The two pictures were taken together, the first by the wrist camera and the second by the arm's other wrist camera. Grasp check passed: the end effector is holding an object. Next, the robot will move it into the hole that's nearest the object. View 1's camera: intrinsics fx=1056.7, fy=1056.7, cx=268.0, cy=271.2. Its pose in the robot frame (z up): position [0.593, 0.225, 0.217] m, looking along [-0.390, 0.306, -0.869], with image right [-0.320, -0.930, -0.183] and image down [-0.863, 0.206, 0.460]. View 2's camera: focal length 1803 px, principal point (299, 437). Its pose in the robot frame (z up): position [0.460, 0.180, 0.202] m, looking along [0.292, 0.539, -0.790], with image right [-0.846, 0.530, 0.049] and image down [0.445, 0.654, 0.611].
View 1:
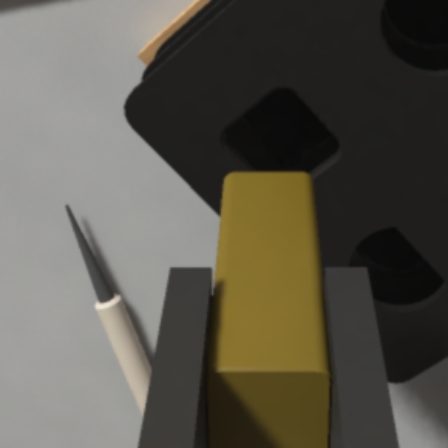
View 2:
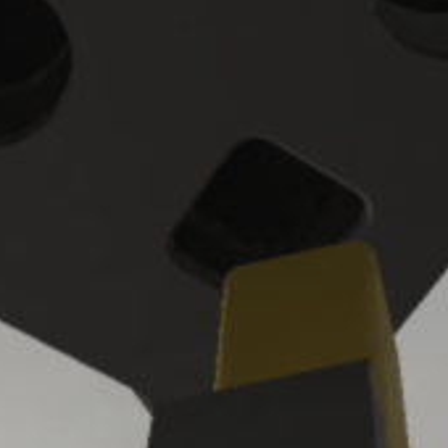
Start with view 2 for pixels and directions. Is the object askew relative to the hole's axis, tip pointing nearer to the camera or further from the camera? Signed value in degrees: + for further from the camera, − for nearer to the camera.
7
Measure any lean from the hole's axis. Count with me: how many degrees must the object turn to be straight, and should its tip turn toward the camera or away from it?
7 degrees, toward the camera.
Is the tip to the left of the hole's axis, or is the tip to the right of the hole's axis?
Right
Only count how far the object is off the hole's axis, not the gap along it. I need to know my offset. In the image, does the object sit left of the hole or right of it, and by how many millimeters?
Right of it, 3.3 mm
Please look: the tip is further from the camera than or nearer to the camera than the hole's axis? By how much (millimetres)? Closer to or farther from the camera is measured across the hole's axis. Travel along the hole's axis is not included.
Nearer, 0.8 mm
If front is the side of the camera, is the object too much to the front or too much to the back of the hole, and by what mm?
Too much to the front, 0.8 mm.
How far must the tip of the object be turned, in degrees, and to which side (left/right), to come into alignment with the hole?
4 degrees, left
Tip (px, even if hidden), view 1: (268, 212)
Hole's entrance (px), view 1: (281, 144)
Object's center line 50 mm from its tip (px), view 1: (268, 334)
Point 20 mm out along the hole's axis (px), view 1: (270, 182)
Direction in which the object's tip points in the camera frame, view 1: [0.00, -0.46, 0.89]
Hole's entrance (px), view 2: (269, 230)
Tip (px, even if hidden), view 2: (313, 320)
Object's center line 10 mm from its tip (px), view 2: (313, 355)
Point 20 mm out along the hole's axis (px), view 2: (282, 302)
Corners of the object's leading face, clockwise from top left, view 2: (225, 271), (367, 239), (398, 368), (260, 398)
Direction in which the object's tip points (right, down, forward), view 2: [0.00, -0.46, 0.89]
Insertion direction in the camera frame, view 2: [-0.10, -0.55, 0.83]
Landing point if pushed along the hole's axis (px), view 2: (292, 220)
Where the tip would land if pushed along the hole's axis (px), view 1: (283, 157)
